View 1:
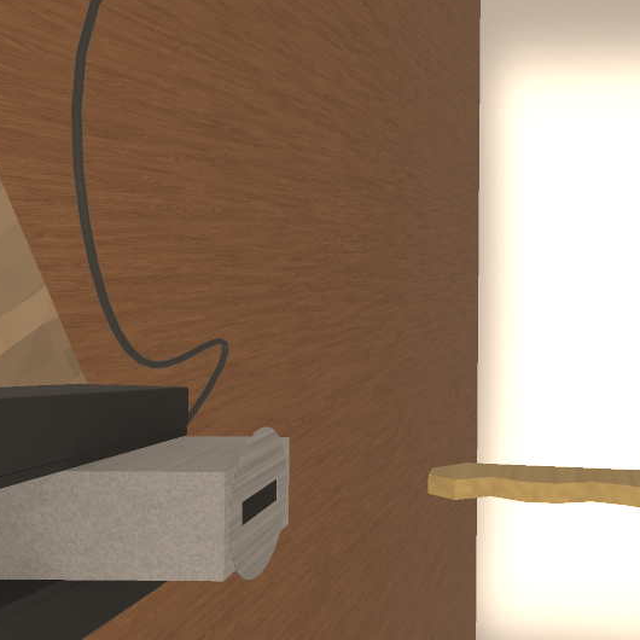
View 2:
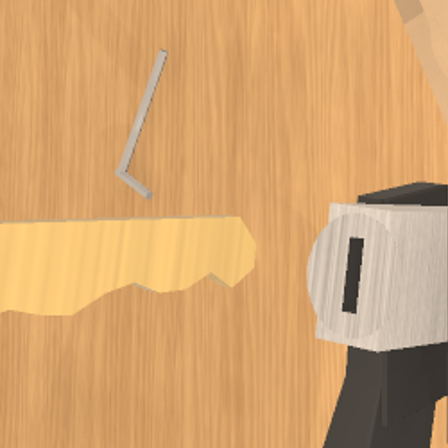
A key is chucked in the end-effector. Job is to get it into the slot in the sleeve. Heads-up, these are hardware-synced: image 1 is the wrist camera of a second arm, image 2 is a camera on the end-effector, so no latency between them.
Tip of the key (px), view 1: (430, 480)
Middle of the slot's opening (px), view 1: (260, 501)
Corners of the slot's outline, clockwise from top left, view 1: (241, 502), (276, 478), (276, 500), (241, 526)
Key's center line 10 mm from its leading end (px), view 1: (529, 484)
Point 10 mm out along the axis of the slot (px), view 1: (361, 501)
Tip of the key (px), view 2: (248, 254)
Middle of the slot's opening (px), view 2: (353, 274)
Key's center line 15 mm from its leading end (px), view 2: (139, 262)
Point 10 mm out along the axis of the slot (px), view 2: (296, 277)
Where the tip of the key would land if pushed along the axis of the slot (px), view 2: (345, 252)
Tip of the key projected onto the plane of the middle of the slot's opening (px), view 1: (269, 479)
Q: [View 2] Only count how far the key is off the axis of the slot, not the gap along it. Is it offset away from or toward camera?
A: Away
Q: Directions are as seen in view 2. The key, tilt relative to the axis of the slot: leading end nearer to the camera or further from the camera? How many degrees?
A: 1° further
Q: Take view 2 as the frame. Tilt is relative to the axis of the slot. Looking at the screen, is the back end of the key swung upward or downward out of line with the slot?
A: downward
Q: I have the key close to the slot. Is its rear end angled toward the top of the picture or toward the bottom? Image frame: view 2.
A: Bottom
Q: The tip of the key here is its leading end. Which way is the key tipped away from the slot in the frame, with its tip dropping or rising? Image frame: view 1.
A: rising
